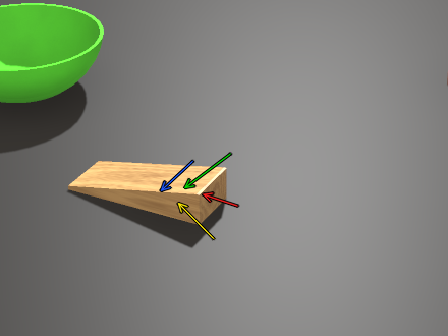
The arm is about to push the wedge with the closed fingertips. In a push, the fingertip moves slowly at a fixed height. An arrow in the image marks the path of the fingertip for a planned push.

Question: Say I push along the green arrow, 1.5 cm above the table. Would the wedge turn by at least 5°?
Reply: Yes
